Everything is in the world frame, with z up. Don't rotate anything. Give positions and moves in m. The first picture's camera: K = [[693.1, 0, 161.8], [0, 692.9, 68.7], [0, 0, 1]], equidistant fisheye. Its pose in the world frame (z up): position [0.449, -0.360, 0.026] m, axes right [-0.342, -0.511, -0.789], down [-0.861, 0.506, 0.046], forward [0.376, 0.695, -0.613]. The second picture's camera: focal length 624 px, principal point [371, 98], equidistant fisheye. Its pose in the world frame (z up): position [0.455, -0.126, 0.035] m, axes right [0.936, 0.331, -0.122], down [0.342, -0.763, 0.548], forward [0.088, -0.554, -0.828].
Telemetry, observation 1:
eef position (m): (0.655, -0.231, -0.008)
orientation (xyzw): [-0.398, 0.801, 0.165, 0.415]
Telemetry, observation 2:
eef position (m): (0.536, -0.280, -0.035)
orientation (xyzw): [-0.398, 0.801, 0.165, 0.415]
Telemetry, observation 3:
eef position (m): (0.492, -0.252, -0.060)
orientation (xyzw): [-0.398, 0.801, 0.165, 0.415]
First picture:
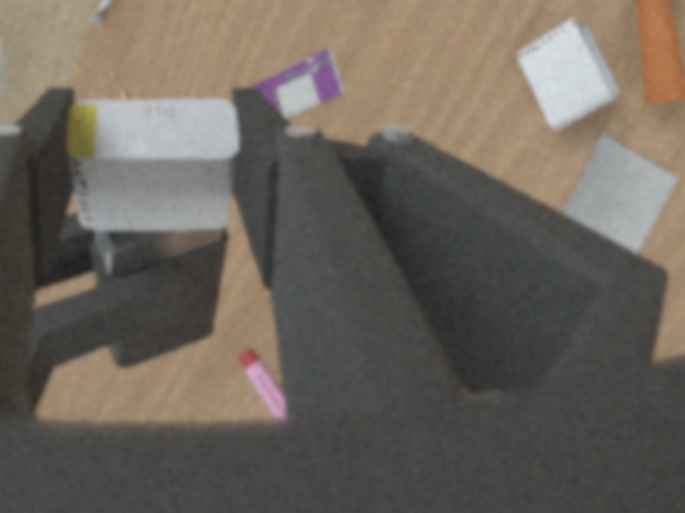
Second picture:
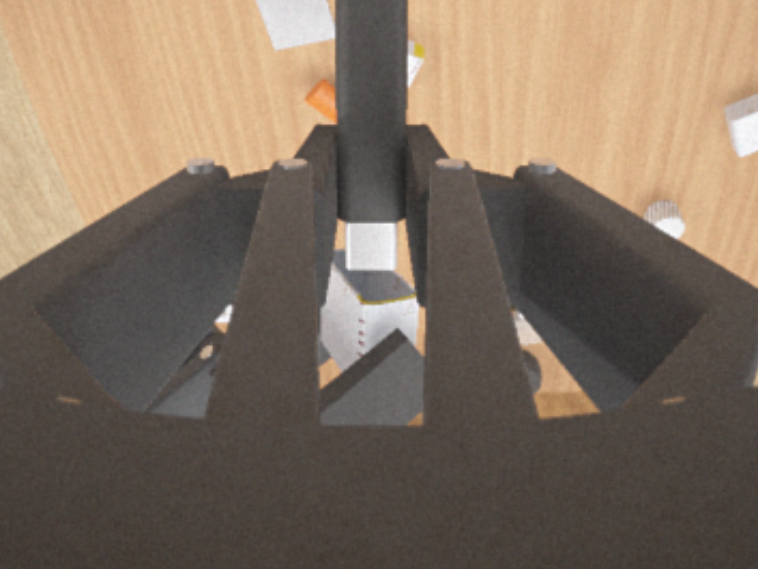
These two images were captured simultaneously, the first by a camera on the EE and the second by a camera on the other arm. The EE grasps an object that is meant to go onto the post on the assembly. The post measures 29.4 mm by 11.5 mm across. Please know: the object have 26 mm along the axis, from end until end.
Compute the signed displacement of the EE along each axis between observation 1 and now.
(-0.163, -0.021, -0.052)

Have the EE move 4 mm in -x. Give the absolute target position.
(0.488, -0.252, -0.060)
